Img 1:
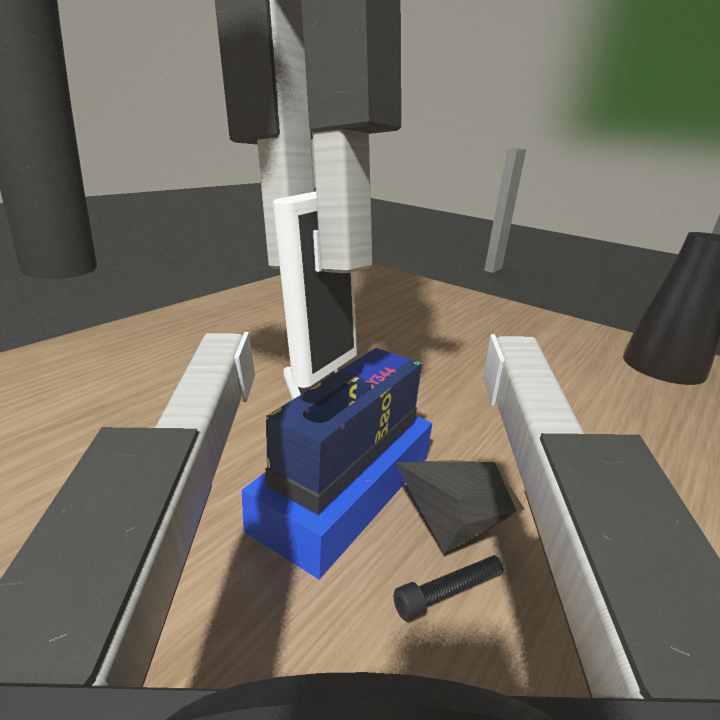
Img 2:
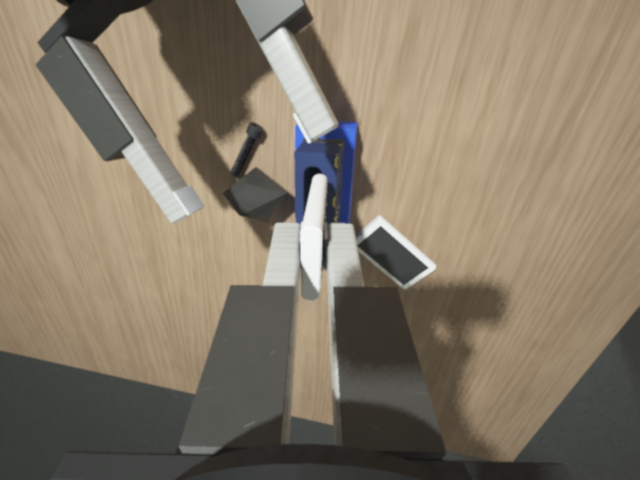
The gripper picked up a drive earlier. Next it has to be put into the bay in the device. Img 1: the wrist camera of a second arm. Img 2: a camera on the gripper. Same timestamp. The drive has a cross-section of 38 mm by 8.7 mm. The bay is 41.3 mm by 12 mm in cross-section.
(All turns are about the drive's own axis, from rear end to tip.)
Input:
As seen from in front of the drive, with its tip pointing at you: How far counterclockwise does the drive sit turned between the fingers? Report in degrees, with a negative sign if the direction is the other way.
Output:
1
